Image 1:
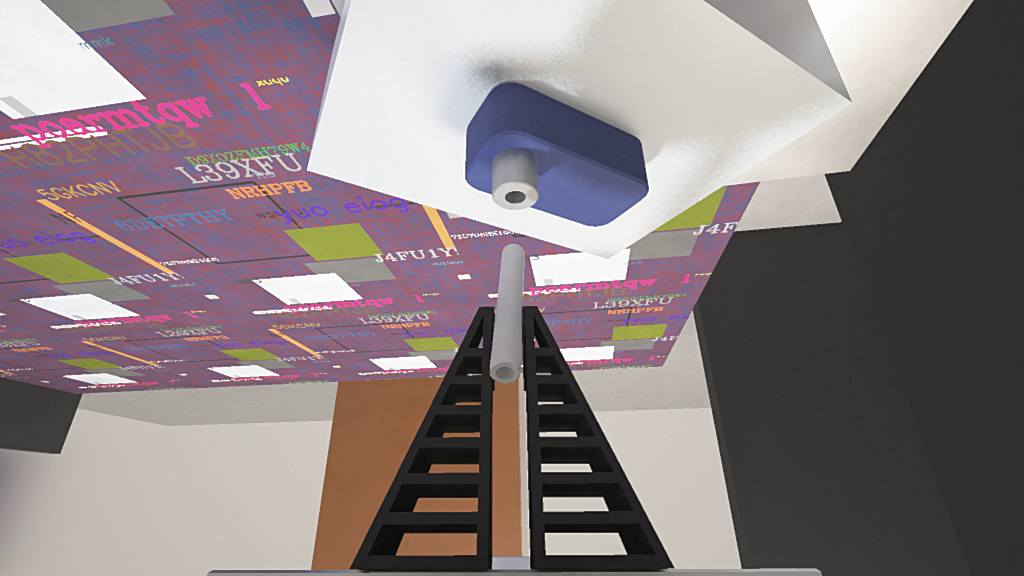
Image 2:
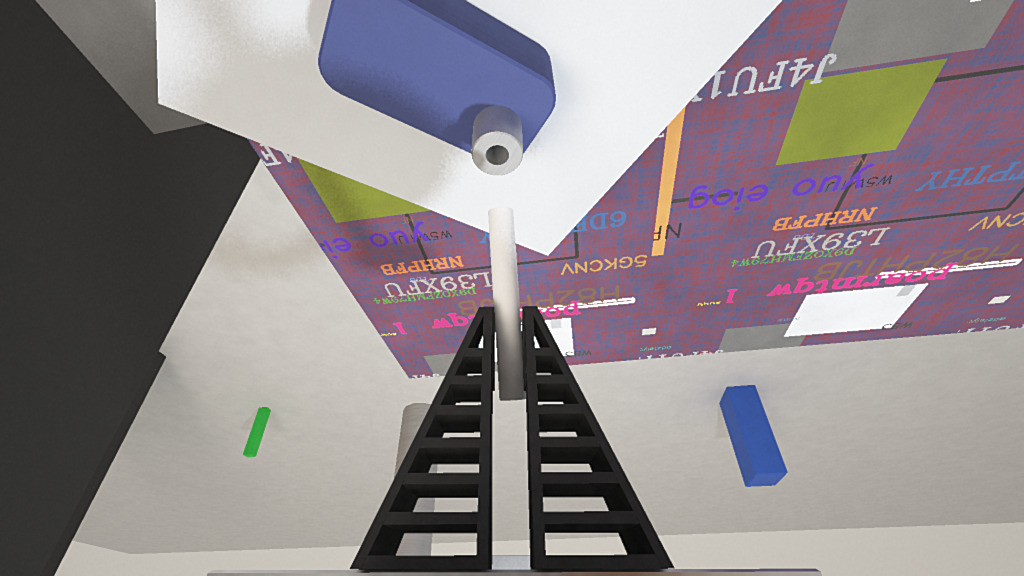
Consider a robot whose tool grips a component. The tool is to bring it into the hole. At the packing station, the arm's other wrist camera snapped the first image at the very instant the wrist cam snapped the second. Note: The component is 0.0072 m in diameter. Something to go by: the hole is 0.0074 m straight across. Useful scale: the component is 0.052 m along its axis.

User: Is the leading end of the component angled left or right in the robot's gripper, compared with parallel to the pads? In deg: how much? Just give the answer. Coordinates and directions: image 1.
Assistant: 3° right
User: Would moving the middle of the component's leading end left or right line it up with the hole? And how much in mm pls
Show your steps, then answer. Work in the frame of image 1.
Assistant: Leading end at [513, 253], hole at [515, 197]
Gap along the axis ≈ 23.4 mm
Pushed straight in, it lands at [512, 193]
Its miss has a component of 2.8 px left
Scale that way ≈ 2.92 px/mm
Offset = 2.8 / 2.92 = 1.0 mm
So: 1.0 mm right
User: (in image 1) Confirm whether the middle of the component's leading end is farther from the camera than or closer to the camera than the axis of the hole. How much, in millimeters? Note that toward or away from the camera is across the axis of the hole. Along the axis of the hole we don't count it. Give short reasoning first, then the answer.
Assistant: Image 1: leading end at [513, 253], hole at [515, 197]
Image 2: leading end at [500, 211], hole at [497, 155]
Let g be the gap along the axis, d the offset away from image 1's camera, and s the offset to the right in image 1
s ≈ -1.0 mm
In image 1 it looks 17.6 mm out along the axis: 0.81 g + 0.59 d = 17.6
In image 2 it looks 15.1 mm out along the axis: 0.58 g - 0.82 d + 0.04 s = 15.1
Solving: g = 23.2 mm, d = -2.0 mm
So: 2.0 mm closer
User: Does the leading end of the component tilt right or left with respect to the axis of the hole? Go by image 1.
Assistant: right
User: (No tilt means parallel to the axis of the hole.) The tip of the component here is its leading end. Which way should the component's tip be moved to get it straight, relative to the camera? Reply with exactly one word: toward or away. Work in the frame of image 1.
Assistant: toward
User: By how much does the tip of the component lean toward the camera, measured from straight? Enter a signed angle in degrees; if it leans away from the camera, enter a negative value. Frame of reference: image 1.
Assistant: -29°
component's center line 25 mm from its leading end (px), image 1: [510, 301]
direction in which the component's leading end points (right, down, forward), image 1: [0.06, -0.59, 0.80]
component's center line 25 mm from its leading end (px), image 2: [506, 298]
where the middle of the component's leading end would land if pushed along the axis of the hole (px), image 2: [500, 160]
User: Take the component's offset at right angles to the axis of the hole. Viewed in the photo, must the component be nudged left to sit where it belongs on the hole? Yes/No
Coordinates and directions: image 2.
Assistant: Yes
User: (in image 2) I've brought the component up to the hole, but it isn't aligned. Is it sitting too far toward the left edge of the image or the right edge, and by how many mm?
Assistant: The right edge, 1.0 mm
